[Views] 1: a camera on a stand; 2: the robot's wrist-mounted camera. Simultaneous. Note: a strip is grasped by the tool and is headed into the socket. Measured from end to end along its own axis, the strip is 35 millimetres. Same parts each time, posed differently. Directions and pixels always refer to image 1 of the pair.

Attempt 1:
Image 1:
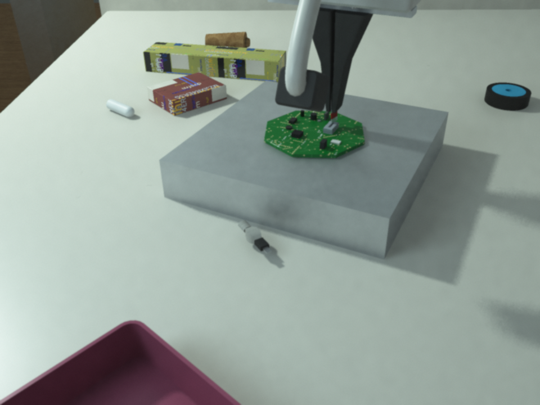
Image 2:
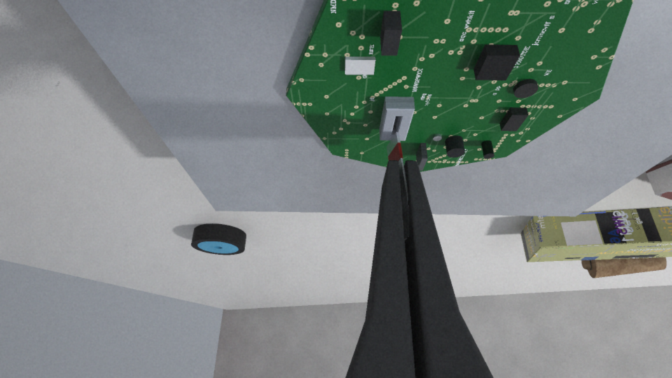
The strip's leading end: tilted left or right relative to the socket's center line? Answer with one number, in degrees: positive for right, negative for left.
4

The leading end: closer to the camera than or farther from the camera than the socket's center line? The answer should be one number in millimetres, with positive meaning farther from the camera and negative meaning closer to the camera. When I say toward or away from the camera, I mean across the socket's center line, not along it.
6.7

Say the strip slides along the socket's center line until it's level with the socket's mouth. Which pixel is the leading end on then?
(334,121)

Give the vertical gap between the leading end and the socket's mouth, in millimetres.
0.2

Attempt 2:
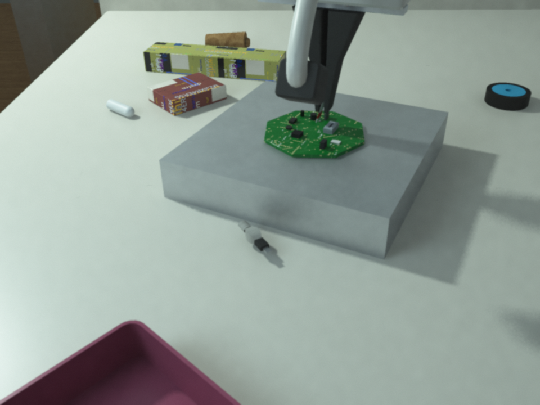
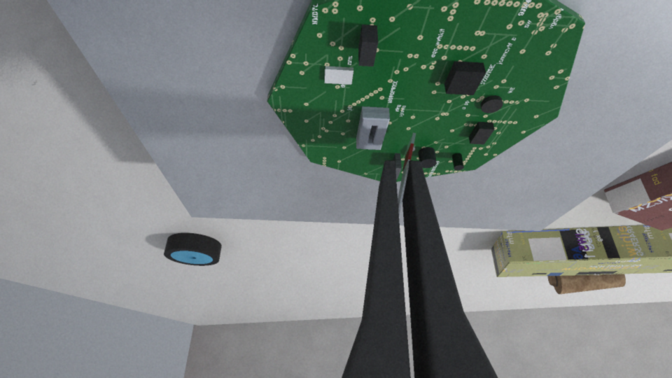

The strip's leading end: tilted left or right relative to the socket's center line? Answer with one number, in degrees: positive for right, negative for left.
-15

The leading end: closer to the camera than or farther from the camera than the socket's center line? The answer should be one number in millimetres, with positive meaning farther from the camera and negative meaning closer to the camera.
4.5

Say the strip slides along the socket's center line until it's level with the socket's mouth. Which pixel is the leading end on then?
(317,122)

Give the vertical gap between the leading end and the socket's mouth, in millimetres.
1.2

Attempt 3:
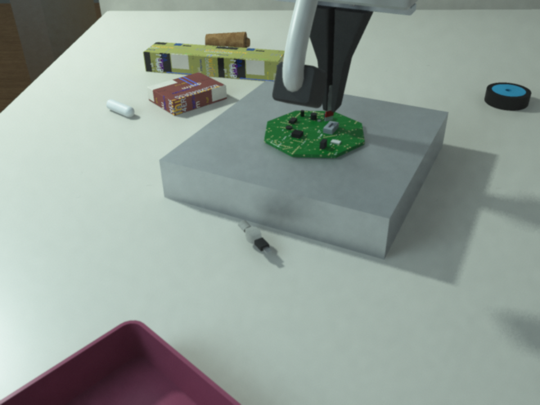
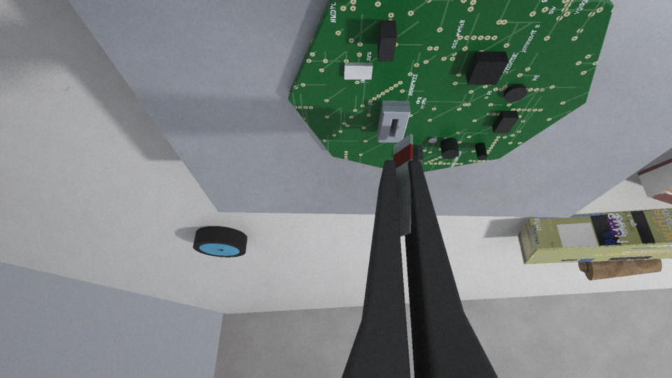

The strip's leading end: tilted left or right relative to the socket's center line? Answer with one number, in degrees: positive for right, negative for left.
-5

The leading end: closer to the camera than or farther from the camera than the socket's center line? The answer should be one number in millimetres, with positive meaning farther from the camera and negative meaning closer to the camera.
3.6

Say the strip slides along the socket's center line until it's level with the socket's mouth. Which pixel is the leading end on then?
(328,123)

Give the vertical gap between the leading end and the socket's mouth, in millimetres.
2.9

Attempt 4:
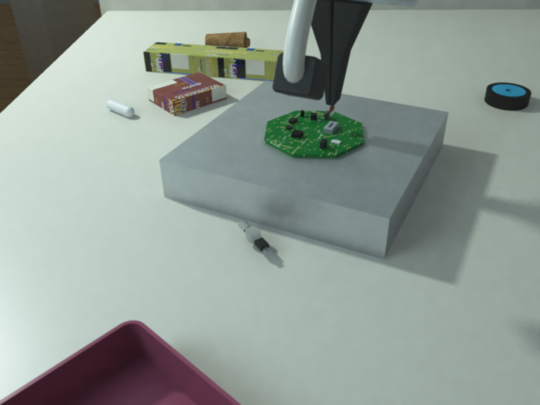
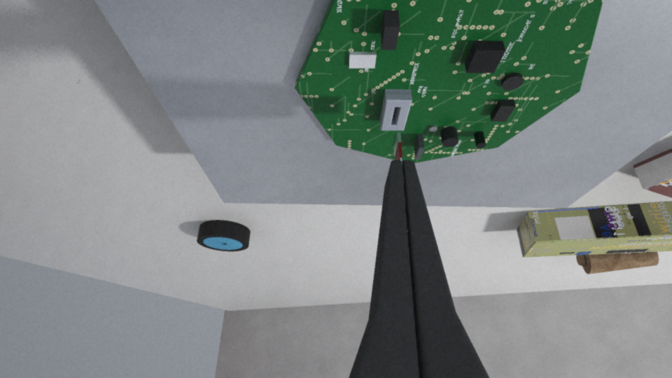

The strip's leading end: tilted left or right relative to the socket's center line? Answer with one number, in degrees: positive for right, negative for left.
0

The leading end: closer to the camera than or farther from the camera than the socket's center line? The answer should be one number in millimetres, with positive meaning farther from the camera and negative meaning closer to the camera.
0.0

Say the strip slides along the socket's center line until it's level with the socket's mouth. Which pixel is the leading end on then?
(331,125)

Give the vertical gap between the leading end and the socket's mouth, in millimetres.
9.9

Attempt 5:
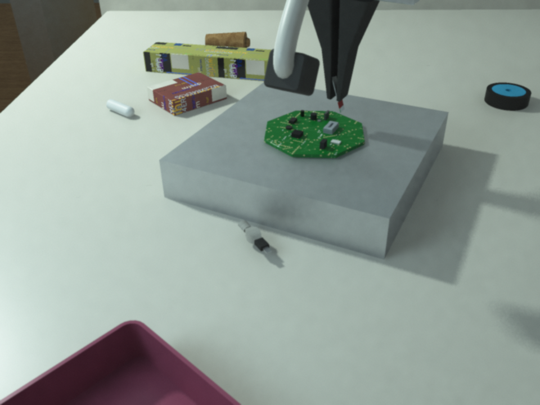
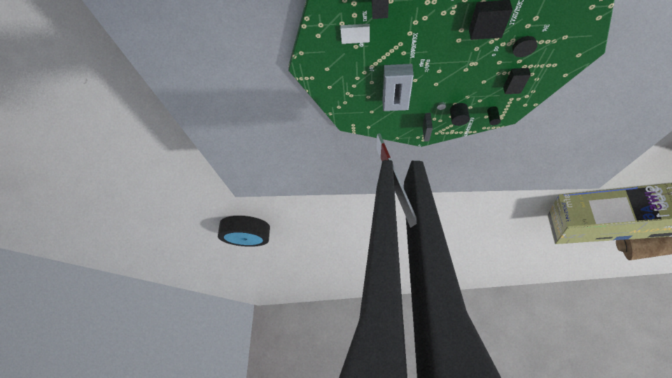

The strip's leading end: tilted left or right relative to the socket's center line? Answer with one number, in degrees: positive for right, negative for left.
17

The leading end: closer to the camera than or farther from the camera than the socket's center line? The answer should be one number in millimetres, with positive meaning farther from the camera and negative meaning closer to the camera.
7.1

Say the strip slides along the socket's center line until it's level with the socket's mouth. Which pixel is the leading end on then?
(341,122)

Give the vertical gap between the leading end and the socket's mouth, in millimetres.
11.3

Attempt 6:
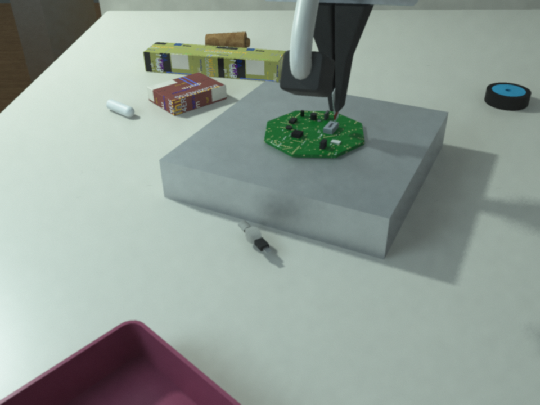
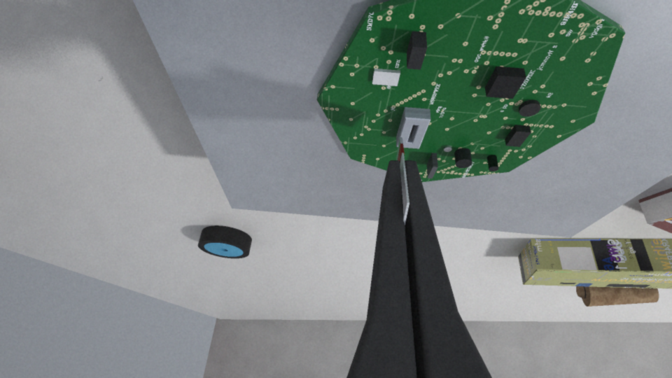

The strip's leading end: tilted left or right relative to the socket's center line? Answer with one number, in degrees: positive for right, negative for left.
6

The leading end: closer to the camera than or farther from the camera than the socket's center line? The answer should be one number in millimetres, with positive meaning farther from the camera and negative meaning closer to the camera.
-1.4

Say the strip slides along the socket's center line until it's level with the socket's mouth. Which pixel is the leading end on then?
(336,125)

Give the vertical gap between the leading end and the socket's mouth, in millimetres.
6.5
